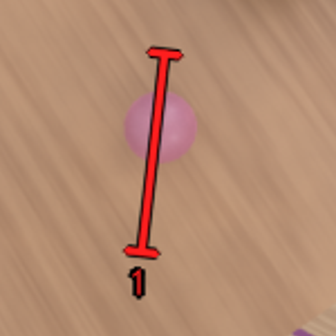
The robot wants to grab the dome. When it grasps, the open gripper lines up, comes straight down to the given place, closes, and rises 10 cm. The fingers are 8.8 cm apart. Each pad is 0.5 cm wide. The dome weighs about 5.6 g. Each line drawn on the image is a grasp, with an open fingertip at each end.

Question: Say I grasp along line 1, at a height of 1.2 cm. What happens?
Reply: It slips out of the fingers as they lift.
